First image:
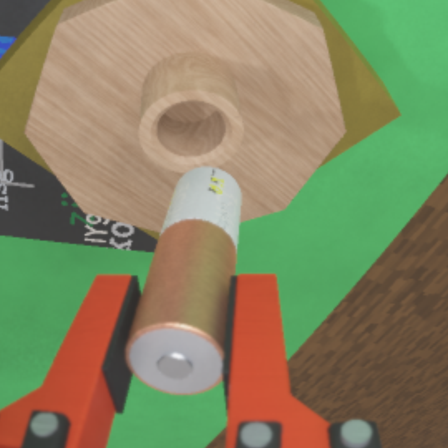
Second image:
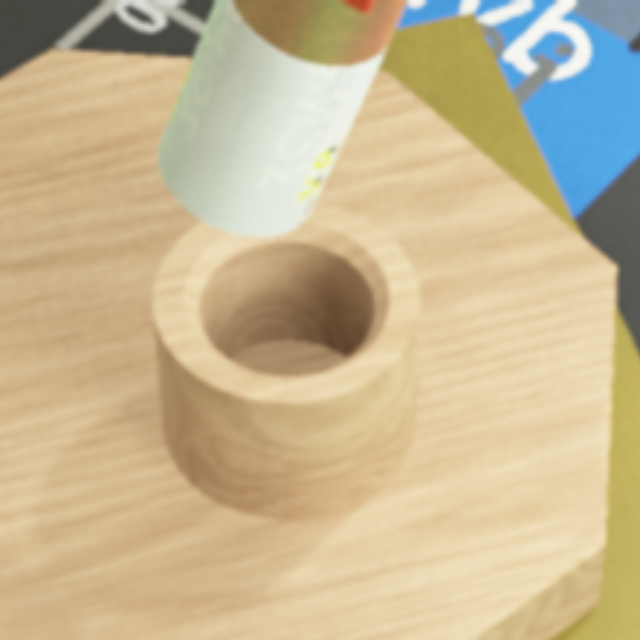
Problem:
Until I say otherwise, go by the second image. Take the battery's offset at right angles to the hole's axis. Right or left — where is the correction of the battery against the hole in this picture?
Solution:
Right
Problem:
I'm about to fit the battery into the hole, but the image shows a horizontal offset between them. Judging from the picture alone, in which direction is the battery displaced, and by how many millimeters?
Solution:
Left, 6.1 mm.
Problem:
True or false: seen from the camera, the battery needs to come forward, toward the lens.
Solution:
False
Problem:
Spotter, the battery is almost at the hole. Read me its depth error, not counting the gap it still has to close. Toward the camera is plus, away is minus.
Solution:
+1.7 mm
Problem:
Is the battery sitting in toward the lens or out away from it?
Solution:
in
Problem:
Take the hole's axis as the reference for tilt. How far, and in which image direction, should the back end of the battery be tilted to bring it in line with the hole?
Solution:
19° to the left
